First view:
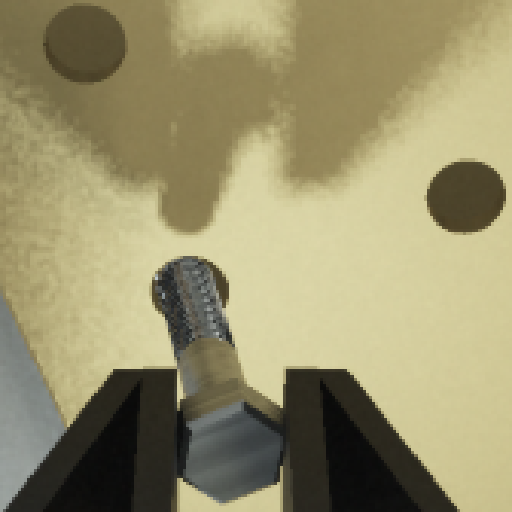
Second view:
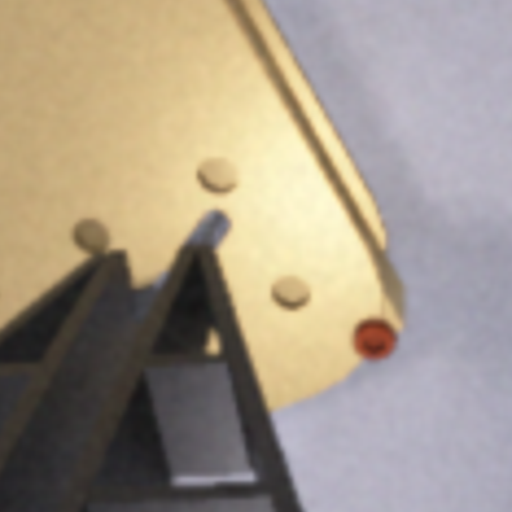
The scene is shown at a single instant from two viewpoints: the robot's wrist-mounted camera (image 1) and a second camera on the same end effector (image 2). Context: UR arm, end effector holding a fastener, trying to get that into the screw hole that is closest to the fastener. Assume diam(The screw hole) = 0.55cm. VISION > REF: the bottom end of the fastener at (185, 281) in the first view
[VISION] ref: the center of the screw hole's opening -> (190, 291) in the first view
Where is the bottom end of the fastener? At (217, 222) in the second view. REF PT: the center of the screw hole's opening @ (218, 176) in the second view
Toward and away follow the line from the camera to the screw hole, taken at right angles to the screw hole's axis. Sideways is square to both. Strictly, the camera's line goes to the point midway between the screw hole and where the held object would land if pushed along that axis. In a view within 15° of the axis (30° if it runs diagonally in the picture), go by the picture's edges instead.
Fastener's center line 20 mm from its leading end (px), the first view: (227, 435)
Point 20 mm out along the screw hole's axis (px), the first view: (185, 429)
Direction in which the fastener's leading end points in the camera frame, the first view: [-0.14, -0.51, 0.85]
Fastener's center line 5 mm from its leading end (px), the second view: (205, 239)
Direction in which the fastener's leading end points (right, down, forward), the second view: [0.14, -0.45, 0.88]
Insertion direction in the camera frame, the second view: [-0.01, -0.47, 0.88]
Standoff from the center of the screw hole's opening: 6.0 mm
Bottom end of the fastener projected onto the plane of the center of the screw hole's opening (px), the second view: (224, 200)
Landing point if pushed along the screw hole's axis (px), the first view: (186, 245)
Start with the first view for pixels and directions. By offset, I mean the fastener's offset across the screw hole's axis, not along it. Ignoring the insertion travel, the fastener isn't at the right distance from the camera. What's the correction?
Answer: Move it farther from the camera.
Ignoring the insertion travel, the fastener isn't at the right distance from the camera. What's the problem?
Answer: It's too close to the camera.
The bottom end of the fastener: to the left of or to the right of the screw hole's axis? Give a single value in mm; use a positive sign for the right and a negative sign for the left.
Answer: -0.3
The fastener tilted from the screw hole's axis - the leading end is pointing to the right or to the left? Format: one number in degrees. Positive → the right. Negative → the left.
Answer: -8.1
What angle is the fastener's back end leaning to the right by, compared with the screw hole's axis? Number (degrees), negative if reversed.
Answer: 8.1
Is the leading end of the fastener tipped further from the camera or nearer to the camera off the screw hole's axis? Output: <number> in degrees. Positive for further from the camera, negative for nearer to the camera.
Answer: -1.8
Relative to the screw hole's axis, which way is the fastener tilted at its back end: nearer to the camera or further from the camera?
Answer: Further
